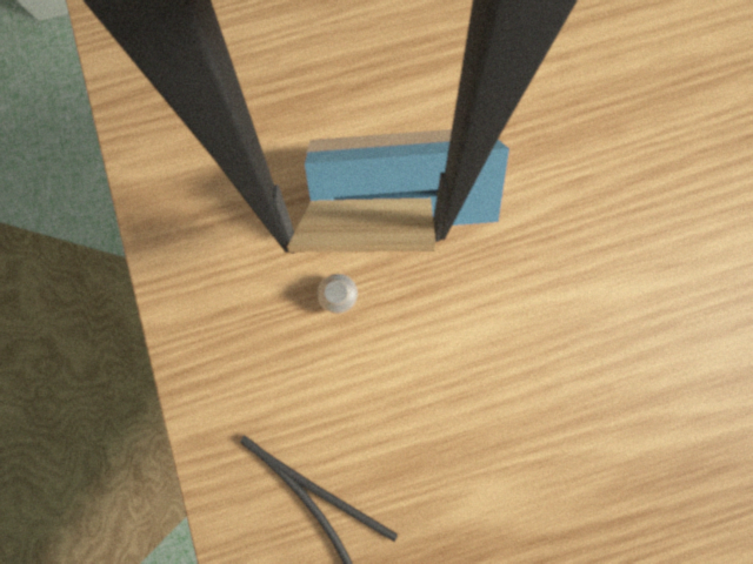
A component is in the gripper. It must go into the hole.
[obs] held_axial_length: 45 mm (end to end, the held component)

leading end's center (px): [370, 202]
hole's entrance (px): [386, 197]
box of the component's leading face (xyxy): [311, 198, 430, 206]
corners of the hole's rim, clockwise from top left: [332, 197], [439, 189], [439, 196], [333, 204]
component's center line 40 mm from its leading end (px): [361, 242]
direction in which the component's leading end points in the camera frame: [0.07, -0.59, 0.81]
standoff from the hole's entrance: 26 mm
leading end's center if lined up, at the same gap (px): [390, 217]
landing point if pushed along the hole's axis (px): [367, 182]
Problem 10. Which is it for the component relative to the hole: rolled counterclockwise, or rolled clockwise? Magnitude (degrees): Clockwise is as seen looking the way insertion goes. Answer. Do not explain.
0.0°
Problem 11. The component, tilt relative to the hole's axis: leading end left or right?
right
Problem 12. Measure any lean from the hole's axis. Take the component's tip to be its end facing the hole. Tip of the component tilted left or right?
Right
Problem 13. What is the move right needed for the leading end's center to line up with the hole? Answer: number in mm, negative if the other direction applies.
9
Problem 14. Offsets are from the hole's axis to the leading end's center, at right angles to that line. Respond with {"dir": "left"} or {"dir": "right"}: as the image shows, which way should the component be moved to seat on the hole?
{"dir": "right"}
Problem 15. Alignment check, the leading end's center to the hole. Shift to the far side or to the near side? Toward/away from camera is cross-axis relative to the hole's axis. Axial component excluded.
far side
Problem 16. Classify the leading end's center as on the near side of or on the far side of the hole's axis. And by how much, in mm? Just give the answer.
near side, 10 mm
